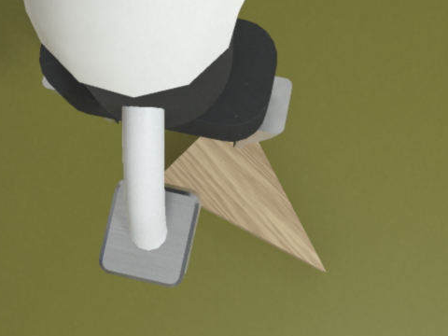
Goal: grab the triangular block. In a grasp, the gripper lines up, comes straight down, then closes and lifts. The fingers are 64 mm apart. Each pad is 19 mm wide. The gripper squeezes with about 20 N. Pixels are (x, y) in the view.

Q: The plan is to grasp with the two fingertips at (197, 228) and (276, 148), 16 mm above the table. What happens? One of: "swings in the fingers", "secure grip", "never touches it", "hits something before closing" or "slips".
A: secure grip
